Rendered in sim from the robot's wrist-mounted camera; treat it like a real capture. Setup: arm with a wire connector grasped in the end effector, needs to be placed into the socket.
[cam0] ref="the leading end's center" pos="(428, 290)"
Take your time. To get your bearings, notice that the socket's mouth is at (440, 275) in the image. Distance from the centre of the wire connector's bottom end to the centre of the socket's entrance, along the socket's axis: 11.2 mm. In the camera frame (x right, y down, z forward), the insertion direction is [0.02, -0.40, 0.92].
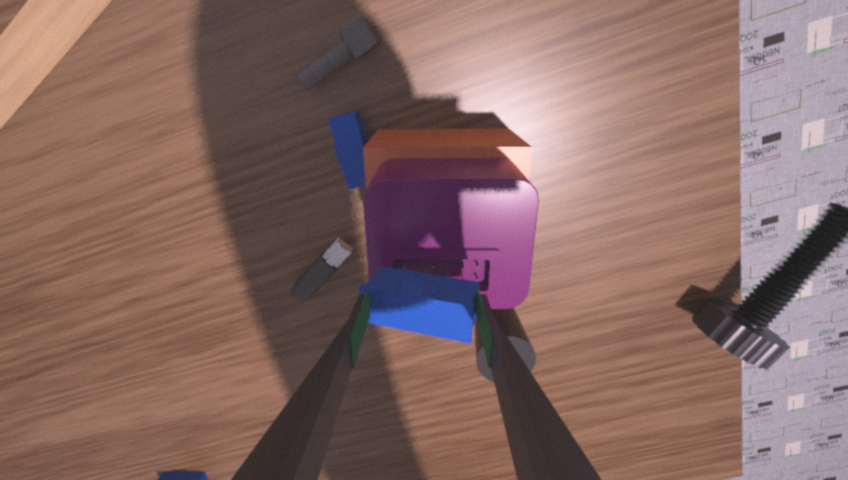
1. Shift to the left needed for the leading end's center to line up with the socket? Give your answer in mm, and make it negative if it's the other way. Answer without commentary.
-5
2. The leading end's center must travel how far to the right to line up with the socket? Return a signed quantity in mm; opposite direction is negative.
5
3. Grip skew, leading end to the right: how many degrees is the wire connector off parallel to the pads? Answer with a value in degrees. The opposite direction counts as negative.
17
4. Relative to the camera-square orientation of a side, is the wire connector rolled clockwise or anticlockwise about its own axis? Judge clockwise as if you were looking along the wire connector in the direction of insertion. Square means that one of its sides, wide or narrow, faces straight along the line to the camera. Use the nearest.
anticlockwise
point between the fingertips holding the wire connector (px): (422, 302)
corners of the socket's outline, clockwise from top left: (391, 259), (490, 259), (488, 291), (393, 291)
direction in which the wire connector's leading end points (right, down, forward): [0.30, -0.40, 0.87]
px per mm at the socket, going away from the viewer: 2.2
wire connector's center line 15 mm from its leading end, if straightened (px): (427, 312)
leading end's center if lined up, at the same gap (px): (441, 290)
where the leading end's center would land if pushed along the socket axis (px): (428, 275)
